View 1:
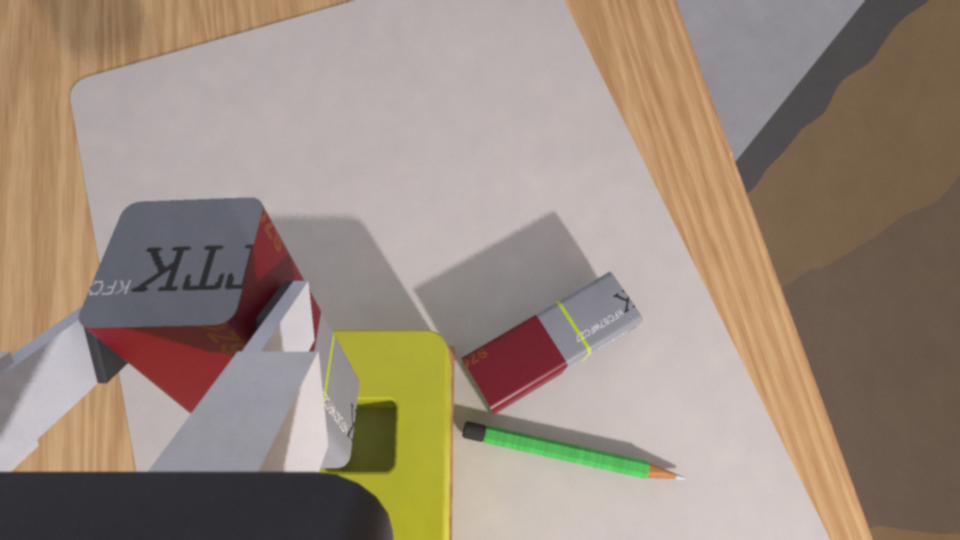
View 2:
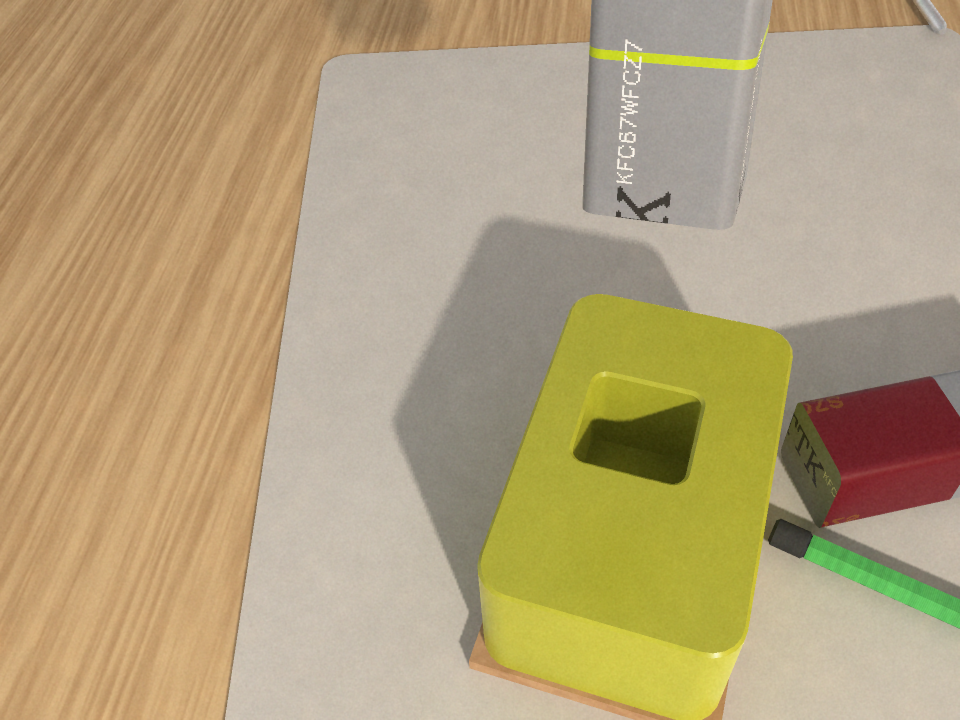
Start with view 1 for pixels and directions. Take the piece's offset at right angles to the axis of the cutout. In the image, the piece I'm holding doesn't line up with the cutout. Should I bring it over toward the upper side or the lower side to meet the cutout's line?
upper
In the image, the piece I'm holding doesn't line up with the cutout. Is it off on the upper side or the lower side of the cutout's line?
lower
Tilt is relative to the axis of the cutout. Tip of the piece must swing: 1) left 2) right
1
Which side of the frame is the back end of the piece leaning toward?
Left
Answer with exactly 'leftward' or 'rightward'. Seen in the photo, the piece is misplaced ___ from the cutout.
leftward
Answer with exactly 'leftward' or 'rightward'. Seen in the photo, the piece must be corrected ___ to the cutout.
rightward
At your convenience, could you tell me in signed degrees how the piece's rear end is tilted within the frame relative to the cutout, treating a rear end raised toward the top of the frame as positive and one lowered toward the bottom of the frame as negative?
+15°
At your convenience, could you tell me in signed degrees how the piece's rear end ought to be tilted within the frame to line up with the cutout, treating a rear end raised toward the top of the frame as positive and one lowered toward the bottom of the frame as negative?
-15°
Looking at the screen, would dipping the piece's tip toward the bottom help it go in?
No
